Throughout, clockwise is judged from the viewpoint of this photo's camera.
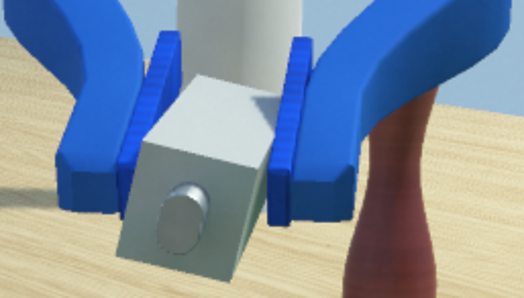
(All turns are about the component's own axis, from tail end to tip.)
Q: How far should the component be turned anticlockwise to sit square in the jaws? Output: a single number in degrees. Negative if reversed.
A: 12

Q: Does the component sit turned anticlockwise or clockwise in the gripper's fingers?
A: Clockwise
